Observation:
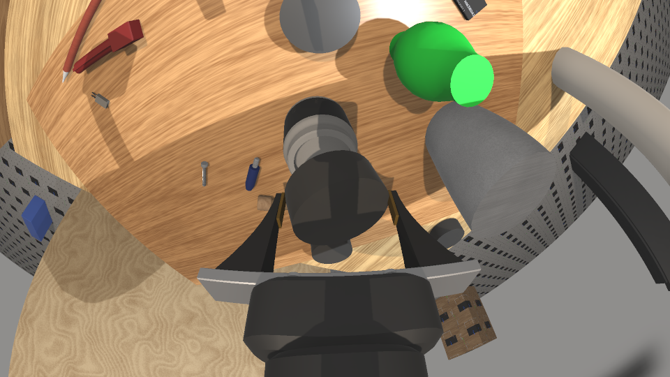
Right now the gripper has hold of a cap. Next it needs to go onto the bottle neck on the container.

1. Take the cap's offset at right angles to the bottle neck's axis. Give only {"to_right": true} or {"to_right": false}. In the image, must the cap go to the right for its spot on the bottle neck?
{"to_right": false}
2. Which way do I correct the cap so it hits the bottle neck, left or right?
left
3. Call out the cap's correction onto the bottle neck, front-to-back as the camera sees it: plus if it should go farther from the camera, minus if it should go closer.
+4.9 mm
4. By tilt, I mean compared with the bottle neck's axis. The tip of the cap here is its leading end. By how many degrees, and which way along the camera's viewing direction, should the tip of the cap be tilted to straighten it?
6° away from the camera
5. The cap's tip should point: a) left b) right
b
